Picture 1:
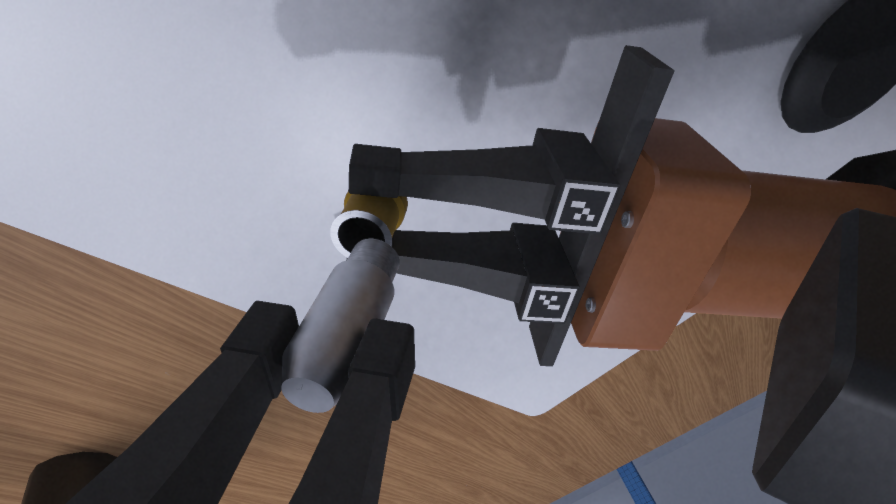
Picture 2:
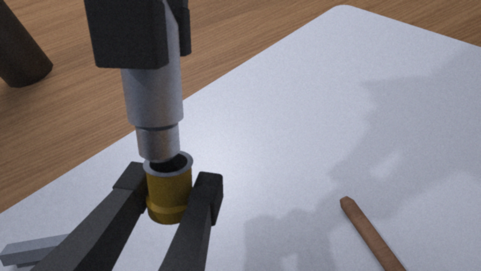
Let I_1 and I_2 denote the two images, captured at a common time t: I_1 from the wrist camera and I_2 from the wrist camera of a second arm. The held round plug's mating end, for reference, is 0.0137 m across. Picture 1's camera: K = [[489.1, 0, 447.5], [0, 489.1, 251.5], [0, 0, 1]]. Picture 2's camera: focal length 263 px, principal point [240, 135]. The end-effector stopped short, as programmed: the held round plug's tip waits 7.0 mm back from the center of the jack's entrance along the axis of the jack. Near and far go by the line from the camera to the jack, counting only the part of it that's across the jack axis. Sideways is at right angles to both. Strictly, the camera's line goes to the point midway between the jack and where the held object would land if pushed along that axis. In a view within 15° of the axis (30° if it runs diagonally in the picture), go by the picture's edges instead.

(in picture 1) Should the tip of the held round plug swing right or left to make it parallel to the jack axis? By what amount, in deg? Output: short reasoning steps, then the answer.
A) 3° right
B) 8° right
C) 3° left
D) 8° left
Tip at [378, 254]
30 mm back along its center line: [340, 329]
If it were straight, that would be at [349, 328]
The difference has a component of 7.7 px left
At about 4.27 px/mm, that's 7.7 / 4.27 = 1.8 mm
Its back end leans asin(1.8 / 30) = 3° that way, so its tip points right
Final answer: C

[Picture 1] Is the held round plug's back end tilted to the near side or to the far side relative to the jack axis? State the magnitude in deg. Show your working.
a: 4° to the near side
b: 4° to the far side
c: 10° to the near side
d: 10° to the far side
If it were straight, the held round plug would be seen about 38° from end-on
It's seen about 42° from end-on
Its back end leans 42 - 38 = 4° to the far side, so its tip points to the near side
Final answer: b

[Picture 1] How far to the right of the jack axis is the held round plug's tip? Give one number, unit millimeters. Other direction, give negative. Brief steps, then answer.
Tip at [378, 254], jack at [361, 237]
Gap along the axis ≈ 7.0 mm
Pushed straight in, it lands at [383, 240]
Its miss has a component of 21.7 px right
Scale that way ≈ 3.4 px/mm
Offset = 21.7 / 3.4 = 6.4 mm
Final answer: 6.4
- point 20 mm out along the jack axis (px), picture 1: [342, 279]
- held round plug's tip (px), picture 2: [160, 155]
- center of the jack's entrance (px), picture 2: [168, 162]
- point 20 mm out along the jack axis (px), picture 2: [164, 113]
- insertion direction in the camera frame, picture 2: [-0.05, 0.89, 0.46]
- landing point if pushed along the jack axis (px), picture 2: [162, 172]
